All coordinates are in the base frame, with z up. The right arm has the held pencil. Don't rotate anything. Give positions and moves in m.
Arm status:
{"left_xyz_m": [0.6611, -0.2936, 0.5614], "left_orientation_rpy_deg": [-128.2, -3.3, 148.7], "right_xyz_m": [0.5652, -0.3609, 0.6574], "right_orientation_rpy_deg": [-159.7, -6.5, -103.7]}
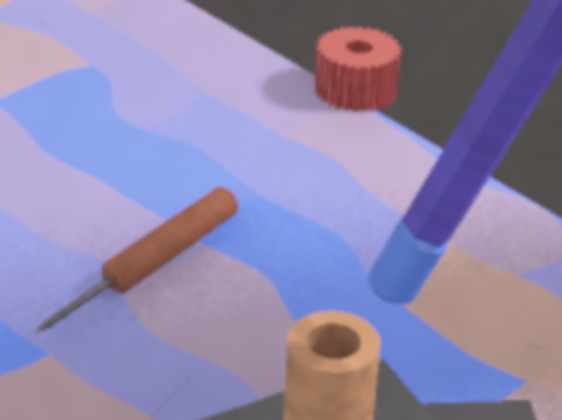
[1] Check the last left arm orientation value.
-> [-128.2, -3.3, 148.7]

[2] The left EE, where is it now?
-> [0.6611, -0.2936, 0.5614]

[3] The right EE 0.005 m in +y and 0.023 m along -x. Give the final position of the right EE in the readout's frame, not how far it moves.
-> [0.5422, -0.3559, 0.6574]
